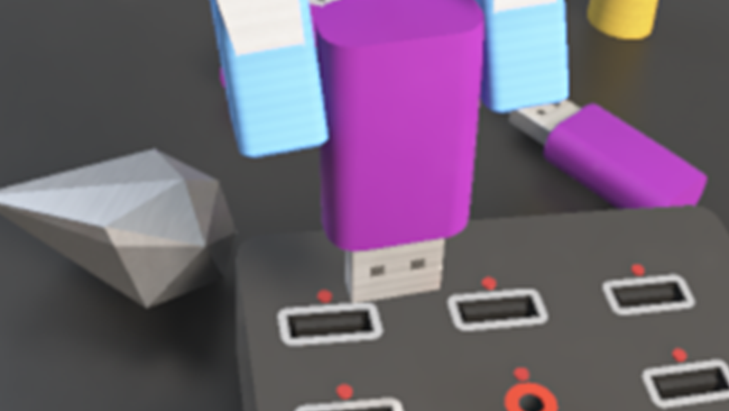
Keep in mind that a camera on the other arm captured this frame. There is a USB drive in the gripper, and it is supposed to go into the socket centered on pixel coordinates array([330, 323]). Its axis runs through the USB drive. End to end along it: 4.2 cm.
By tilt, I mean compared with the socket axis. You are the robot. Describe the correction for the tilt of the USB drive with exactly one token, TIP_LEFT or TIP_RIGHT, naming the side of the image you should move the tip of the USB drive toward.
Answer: TIP_LEFT
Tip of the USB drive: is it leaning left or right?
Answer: Right.
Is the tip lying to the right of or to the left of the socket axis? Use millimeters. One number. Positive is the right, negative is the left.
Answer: +8
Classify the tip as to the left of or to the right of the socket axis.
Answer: right
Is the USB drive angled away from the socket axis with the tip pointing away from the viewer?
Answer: yes
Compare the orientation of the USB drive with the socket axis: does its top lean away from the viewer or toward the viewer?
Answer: toward
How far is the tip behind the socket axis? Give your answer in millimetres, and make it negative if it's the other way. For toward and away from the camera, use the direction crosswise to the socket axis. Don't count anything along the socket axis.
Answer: -2
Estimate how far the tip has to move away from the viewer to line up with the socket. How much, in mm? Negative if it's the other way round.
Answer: +2
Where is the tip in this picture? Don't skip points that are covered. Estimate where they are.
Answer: (392, 284)
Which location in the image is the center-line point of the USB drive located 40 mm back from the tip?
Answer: (399, 31)
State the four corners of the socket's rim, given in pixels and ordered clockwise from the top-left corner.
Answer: (285, 314), (368, 308), (375, 332), (289, 339)
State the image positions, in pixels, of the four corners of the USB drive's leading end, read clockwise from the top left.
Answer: (344, 279), (431, 265), (440, 289), (351, 304)
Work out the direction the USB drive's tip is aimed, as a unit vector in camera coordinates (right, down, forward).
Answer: [0.10, 0.72, 0.69]
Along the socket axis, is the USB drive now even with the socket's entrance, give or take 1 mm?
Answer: no
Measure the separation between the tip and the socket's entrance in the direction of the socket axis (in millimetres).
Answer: 12 mm
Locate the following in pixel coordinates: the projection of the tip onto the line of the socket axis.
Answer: (335, 265)
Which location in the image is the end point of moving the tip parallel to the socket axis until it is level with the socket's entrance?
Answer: (383, 343)
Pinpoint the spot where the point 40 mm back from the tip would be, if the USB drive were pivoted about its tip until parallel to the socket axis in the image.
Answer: (427, 24)
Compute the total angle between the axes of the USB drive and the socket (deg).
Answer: 5°
